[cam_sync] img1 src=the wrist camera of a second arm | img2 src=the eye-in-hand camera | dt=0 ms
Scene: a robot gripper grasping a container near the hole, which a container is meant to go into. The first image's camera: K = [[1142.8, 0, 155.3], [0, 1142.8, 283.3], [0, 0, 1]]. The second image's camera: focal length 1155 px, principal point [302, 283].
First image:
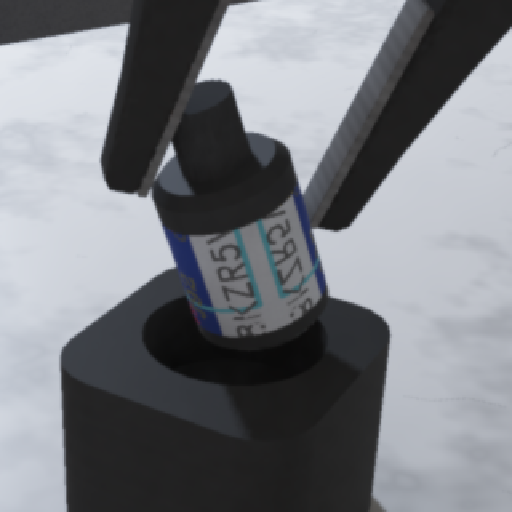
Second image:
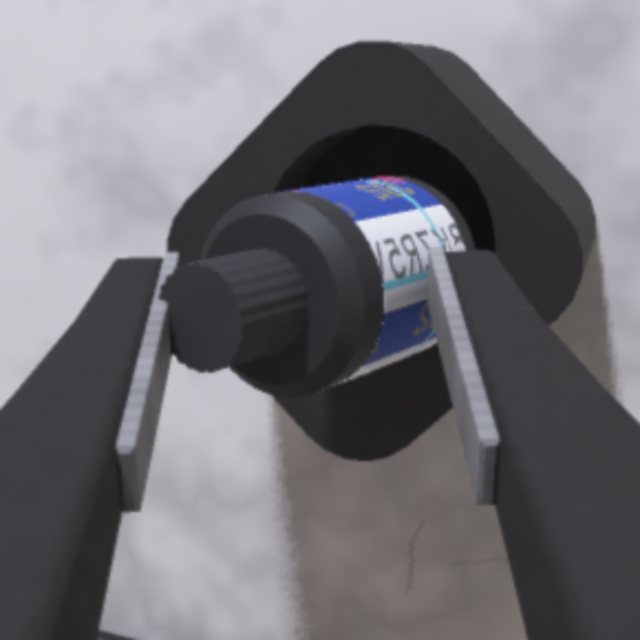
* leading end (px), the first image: [265, 315]
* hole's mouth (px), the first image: [234, 334]
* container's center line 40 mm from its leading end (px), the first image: [202, 117]
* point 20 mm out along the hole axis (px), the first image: [239, 234]
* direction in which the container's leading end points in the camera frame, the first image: [0.30, 0.80, 0.51]
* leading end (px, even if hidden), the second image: [405, 262]
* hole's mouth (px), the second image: [376, 244]
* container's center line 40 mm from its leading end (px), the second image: [220, 312]
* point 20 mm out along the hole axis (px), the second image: [339, 267]
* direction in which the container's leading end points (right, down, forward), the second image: [0.57, -0.15, 0.81]
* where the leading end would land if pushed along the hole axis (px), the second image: [411, 257]
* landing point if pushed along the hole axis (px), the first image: [264, 335]

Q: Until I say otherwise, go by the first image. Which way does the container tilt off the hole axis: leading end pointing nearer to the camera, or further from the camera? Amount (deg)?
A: further, 6 degrees

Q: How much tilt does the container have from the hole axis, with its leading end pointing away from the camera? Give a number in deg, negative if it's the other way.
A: +6

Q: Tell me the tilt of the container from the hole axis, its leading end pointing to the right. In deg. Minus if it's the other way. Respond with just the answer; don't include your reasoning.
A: +17
